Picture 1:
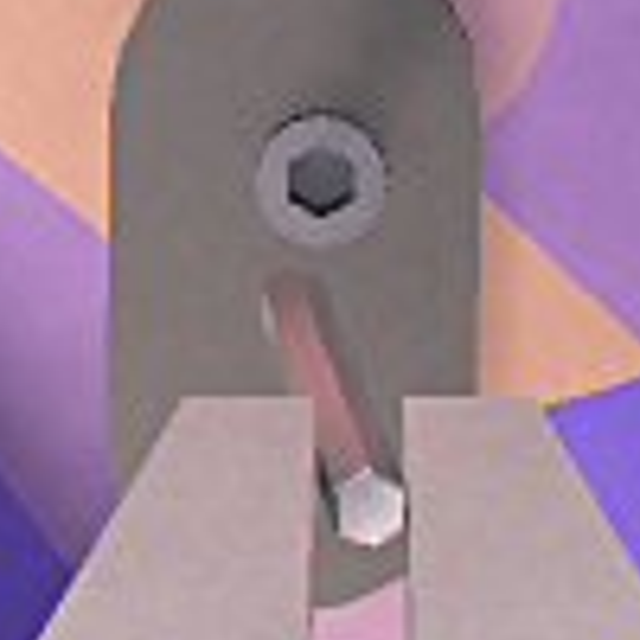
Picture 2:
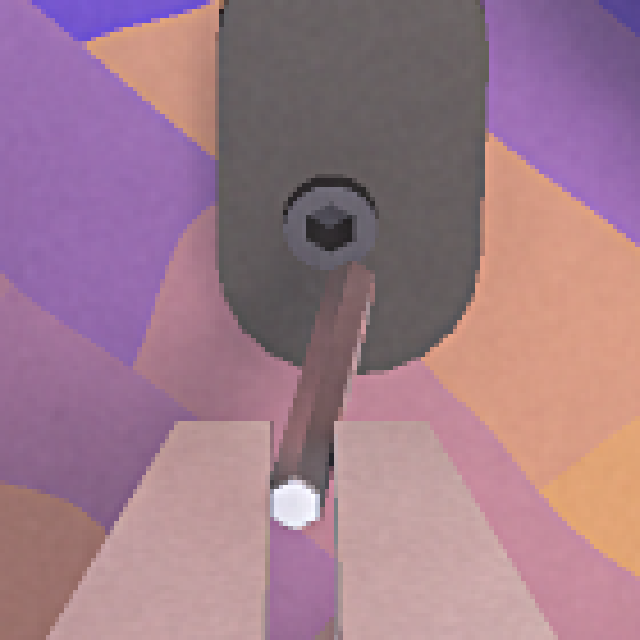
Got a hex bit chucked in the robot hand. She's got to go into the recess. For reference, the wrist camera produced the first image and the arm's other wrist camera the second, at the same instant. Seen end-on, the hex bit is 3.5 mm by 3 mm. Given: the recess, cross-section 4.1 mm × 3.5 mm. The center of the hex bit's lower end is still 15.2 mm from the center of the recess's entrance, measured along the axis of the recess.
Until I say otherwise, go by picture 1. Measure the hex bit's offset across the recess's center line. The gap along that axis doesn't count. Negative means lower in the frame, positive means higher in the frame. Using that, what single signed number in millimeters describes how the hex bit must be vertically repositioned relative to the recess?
+3.6 mm

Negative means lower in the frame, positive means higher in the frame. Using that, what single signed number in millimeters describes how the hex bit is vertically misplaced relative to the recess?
-3.6 mm

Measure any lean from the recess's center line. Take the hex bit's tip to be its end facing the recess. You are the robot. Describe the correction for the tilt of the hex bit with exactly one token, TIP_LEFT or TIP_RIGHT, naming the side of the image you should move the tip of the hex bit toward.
TIP_RIGHT

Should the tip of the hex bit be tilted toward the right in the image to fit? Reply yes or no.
yes

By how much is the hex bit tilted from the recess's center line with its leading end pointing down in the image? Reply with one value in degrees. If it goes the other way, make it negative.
-5
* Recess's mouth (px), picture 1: (320, 181)
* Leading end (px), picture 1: (290, 297)
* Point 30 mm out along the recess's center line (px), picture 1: (313, 273)
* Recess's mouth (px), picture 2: (330, 228)
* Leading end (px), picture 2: (352, 282)
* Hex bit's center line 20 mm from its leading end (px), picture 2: (319, 408)
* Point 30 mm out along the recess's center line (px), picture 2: (335, 442)
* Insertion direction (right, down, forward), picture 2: [-0.01, -0.34, 0.94]
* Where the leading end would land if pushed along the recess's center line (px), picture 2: (348, 184)
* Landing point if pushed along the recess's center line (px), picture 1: (296, 248)

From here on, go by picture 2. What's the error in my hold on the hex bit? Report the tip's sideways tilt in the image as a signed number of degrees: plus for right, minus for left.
7°

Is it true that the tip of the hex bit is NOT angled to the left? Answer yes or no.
yes
